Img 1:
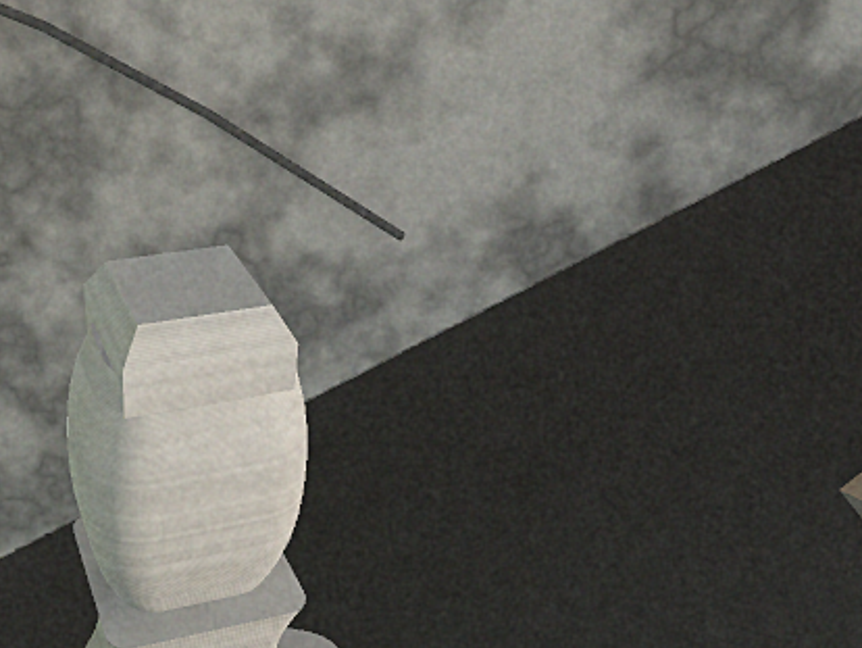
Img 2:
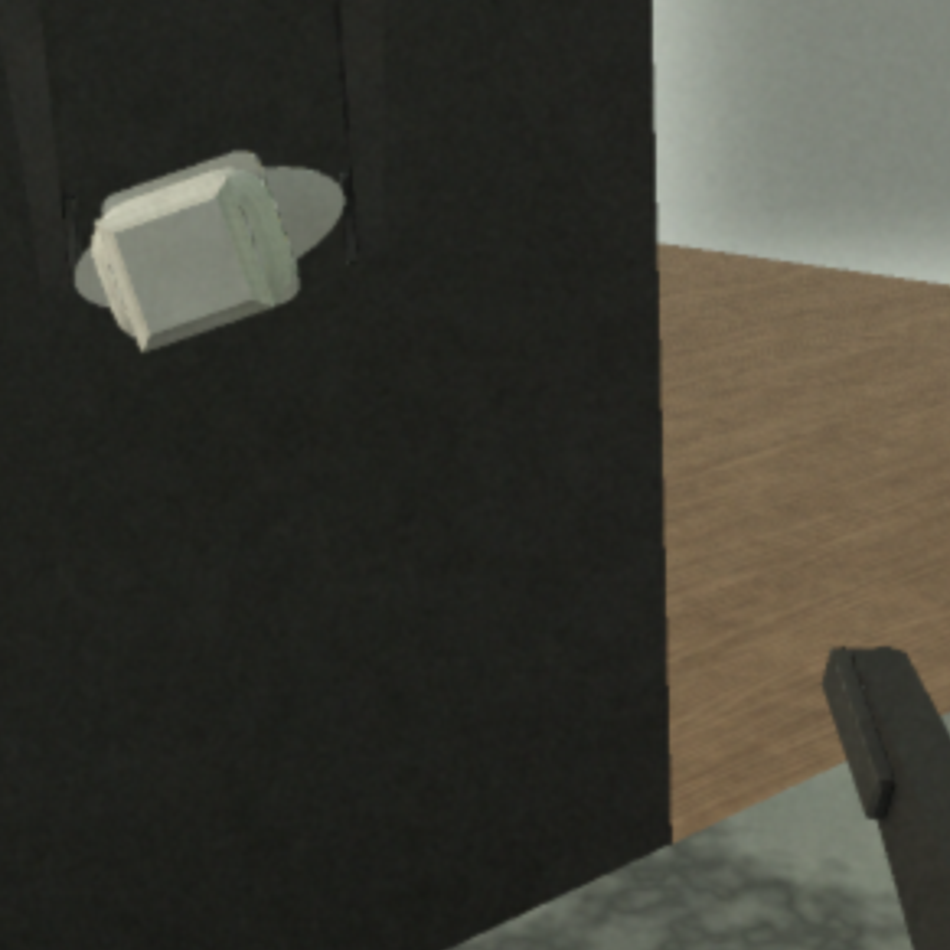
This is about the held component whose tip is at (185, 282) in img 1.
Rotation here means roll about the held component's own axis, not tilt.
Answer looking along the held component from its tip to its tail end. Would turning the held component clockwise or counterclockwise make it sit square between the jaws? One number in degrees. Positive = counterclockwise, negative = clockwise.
-15
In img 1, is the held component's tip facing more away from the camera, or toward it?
Toward
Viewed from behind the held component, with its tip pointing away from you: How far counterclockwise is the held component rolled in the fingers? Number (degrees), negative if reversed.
-15
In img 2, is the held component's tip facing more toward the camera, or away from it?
Toward
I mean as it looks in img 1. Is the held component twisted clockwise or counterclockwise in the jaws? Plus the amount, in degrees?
15° counterclockwise
